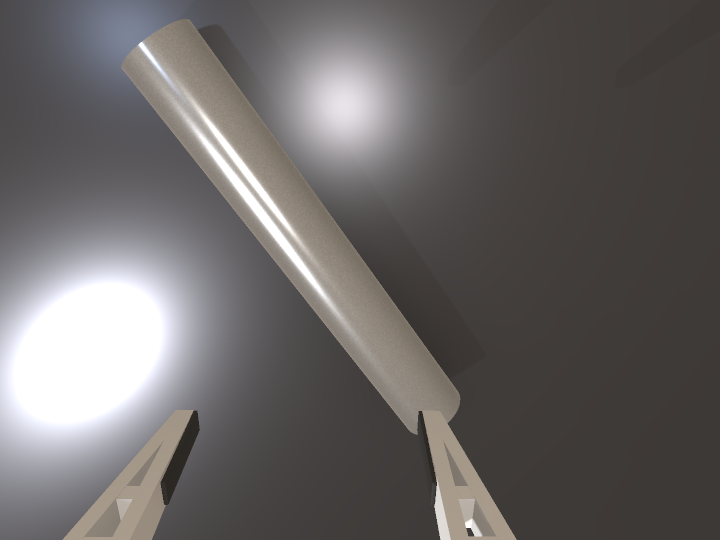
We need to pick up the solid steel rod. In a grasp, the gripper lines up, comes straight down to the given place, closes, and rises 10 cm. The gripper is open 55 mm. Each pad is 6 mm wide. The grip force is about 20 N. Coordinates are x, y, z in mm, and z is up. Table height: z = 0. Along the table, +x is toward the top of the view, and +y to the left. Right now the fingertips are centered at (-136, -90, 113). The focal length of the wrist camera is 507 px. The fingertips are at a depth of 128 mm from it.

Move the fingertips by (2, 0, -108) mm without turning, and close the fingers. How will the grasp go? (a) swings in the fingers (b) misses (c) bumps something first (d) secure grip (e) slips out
a

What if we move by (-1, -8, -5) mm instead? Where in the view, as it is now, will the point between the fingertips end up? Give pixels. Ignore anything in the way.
(341, 409)

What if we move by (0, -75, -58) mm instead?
(530, 313)

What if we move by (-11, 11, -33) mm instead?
(282, 382)

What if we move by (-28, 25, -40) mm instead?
(247, 414)

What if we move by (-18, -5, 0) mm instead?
(330, 475)

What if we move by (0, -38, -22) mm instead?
(445, 370)

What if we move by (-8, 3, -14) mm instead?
(303, 410)
